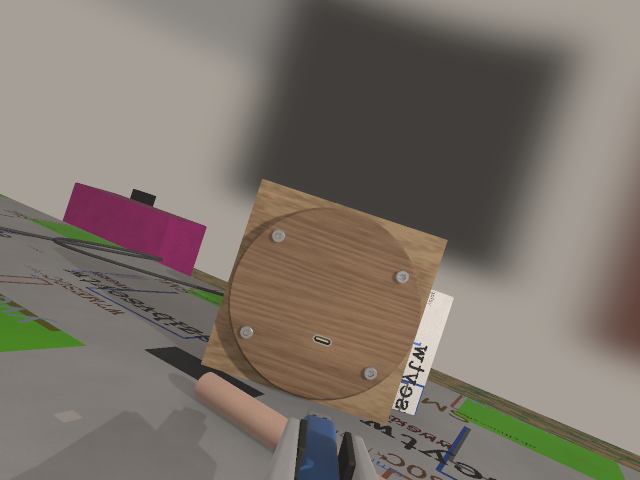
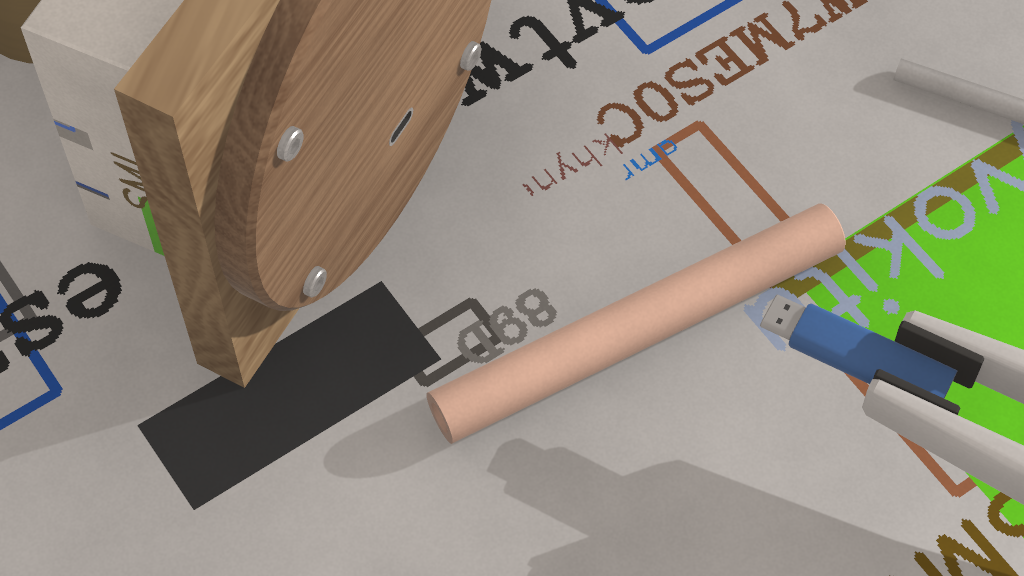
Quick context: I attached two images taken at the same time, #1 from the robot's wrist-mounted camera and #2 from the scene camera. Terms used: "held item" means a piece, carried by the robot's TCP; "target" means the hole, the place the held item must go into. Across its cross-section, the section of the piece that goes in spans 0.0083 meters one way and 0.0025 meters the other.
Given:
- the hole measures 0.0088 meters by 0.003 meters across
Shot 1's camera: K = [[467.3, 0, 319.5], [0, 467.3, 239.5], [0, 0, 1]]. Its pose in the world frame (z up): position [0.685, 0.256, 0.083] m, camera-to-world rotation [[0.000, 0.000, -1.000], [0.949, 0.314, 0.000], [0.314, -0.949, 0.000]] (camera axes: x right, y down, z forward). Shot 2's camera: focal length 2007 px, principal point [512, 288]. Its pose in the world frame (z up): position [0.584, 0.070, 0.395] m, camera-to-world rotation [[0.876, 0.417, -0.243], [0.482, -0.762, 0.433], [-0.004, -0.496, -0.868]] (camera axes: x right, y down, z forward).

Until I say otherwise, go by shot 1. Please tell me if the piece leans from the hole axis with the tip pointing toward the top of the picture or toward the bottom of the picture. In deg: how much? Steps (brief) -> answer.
Tip at [318, 416]
30 mm back along its center line: [318, 459]
If it were straight, that would be at [318, 459]
The difference has a component of 0.0 px toward the top of the picture
At about 3.78 px/mm, that's 0.0 / 3.78 = 0.0 mm
Its tail end leans asin(0.0 / 30) = 0° that way
=> 0°

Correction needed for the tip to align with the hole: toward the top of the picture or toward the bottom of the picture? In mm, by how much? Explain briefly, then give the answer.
Tip at [318, 416], hole at [322, 340]
Gap along the axis ≈ 88.4 mm
Pushed straight in, it lands at [319, 352]
Its miss has a component of 11.7 px toward the bottom of the picture
Scale that way ≈ 1.93 px/mm
Offset = 11.7 / 1.93 = 6.1 mm
=> up, 6.1 mm
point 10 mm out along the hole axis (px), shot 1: [322, 344]
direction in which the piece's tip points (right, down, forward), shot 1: [0.00, 0.00, 1.00]
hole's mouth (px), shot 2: [401, 126]
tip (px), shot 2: [768, 310]
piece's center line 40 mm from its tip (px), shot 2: [945, 392]
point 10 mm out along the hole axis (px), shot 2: [441, 145]
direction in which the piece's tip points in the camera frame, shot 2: [-0.88, -0.42, 0.24]
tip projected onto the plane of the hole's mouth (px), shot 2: [403, 141]

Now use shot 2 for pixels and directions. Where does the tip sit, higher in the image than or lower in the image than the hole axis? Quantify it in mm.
lower, 2.7 mm
